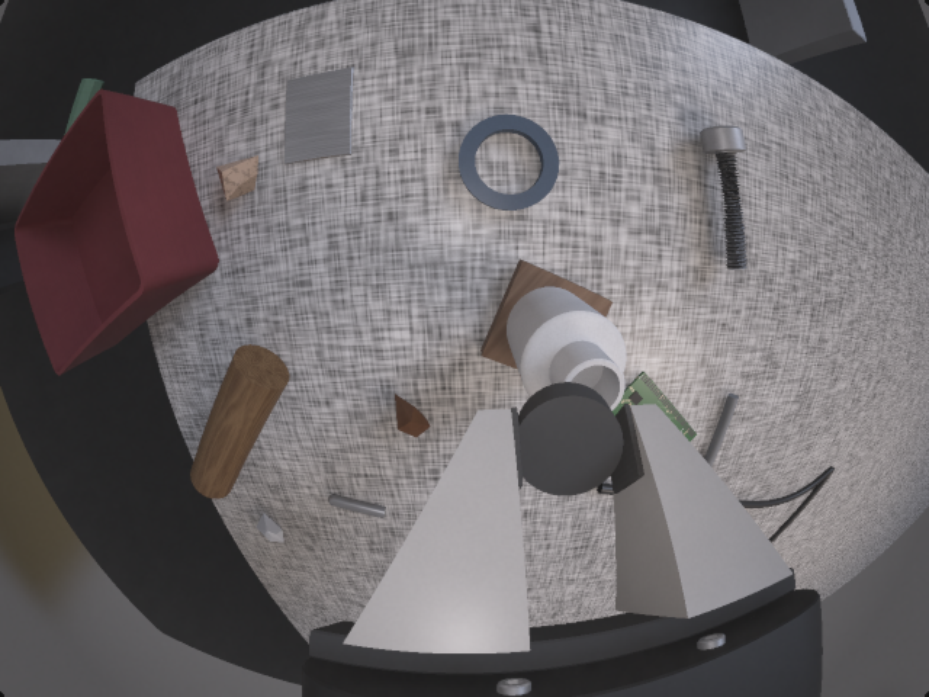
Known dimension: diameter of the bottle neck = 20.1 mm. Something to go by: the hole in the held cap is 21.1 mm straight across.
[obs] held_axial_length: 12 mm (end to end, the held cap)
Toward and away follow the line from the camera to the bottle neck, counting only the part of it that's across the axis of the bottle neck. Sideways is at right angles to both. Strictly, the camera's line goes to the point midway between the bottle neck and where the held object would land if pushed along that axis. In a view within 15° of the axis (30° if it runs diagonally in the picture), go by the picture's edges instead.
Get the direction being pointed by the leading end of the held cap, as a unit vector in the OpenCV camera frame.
[0.18, -0.17, 0.97]
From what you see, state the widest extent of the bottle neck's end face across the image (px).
66
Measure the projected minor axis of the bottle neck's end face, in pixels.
55
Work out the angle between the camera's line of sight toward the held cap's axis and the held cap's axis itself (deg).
23
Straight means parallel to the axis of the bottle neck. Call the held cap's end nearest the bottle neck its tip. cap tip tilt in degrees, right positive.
3
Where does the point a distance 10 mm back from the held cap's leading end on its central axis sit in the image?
[568, 446]
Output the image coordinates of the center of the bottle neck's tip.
[594, 391]
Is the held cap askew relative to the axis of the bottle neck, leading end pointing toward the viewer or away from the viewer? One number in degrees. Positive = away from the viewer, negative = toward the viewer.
+14
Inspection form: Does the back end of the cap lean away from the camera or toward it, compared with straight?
The back end leans 14° toward the camera.
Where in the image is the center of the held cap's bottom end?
[564, 429]
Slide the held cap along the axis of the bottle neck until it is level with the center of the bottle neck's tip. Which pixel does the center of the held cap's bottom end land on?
[553, 403]
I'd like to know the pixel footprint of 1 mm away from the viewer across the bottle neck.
2.9
